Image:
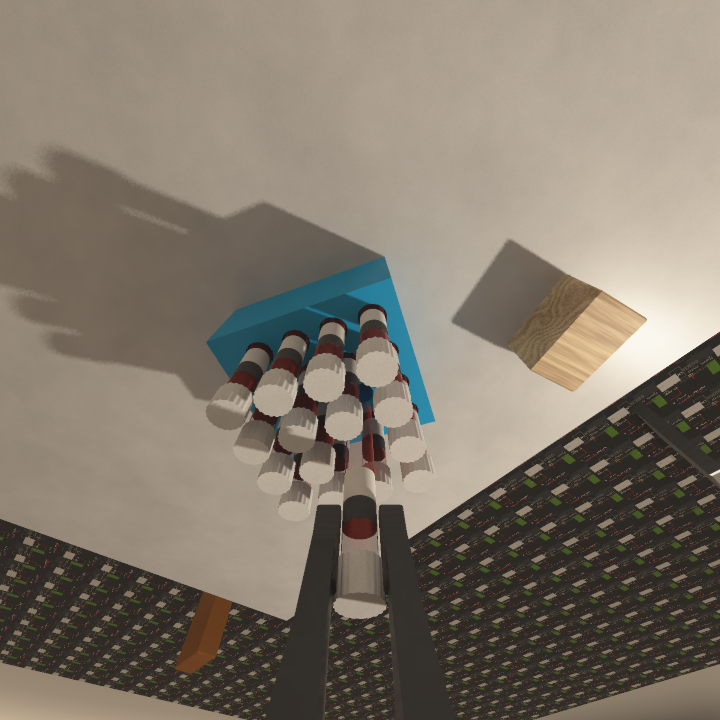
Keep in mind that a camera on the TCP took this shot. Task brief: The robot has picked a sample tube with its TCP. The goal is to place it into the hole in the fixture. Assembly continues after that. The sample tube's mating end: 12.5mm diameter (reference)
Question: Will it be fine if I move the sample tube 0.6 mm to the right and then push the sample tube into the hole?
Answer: Yes. It's already straight, so go ahead.

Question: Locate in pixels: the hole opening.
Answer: (360, 393)

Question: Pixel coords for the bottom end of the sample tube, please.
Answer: (359, 409)

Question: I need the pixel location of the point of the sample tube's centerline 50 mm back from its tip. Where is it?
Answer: (359, 487)

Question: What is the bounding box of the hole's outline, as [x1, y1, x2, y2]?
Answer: [348, 383, 372, 403]

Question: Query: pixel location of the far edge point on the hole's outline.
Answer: (360, 403)

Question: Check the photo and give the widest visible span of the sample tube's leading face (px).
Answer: 21 px

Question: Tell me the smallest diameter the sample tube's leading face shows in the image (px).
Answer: 17 px

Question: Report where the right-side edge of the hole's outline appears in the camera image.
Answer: (372, 393)

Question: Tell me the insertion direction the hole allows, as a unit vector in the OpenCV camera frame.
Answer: [0.00, -0.49, 0.87]

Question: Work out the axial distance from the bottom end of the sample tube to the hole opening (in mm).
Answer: 14.0 mm

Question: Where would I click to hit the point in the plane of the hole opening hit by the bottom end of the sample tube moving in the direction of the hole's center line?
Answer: (359, 393)
